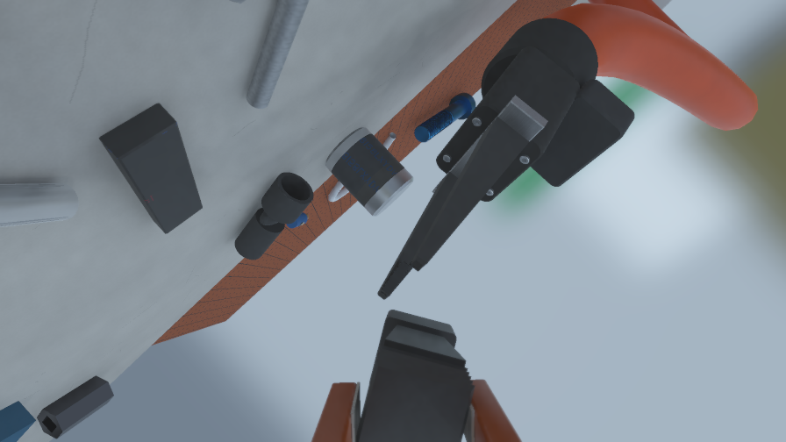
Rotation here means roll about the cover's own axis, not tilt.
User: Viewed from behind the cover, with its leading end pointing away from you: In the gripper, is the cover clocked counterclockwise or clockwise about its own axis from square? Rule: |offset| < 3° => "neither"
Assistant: Clockwise
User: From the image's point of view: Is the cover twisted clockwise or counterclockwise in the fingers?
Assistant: Clockwise
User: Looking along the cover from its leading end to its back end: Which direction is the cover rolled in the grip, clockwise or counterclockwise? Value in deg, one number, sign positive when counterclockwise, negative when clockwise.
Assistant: 16
